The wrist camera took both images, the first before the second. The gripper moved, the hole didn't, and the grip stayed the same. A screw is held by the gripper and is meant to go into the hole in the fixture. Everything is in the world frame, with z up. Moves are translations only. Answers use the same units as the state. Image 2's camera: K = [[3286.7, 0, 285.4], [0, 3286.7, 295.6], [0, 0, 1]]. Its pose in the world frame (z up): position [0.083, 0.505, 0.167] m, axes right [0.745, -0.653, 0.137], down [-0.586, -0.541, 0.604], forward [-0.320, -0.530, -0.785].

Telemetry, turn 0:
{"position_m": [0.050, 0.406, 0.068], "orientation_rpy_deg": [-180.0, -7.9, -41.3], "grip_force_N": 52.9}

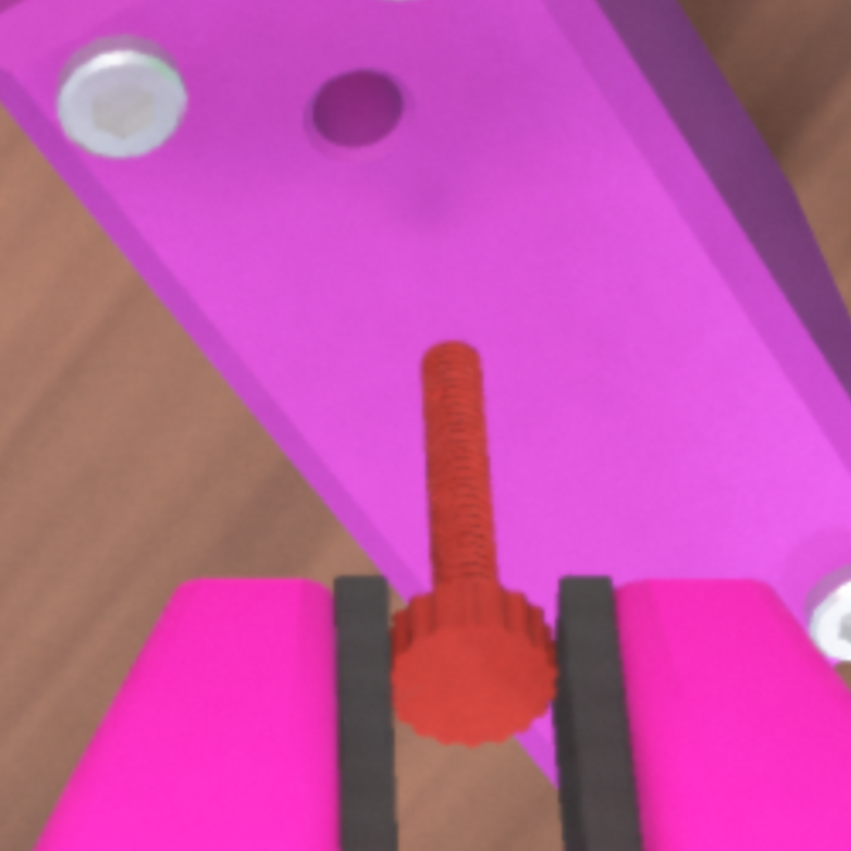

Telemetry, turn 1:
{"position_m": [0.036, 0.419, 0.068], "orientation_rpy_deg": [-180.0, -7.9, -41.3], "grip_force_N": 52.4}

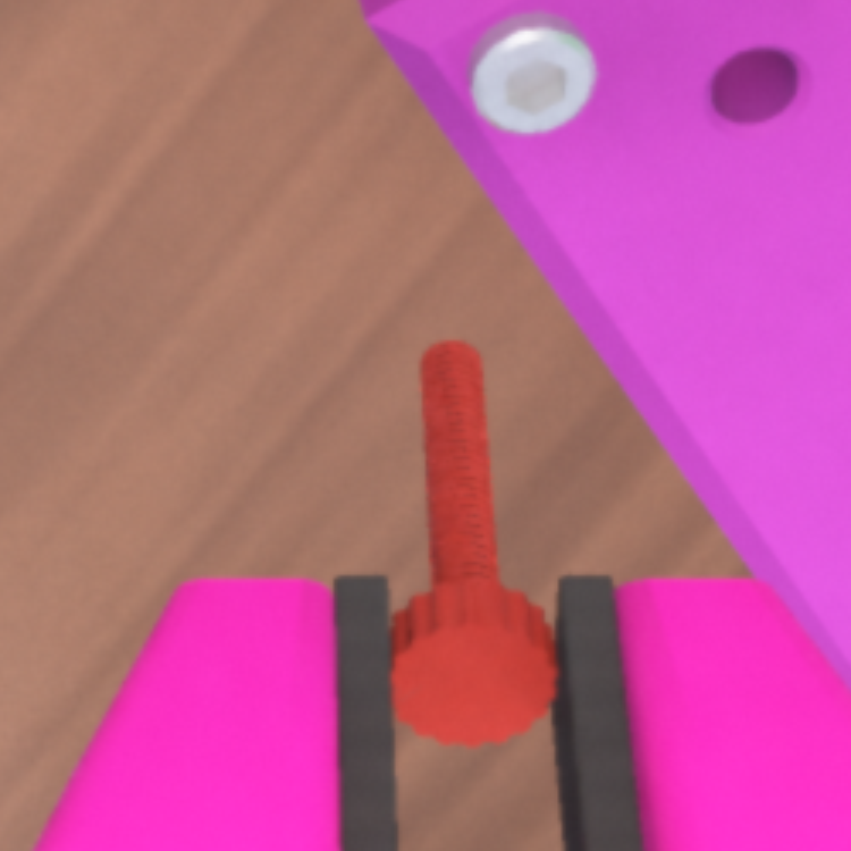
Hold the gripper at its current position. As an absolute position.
[0.036, 0.419, 0.068]
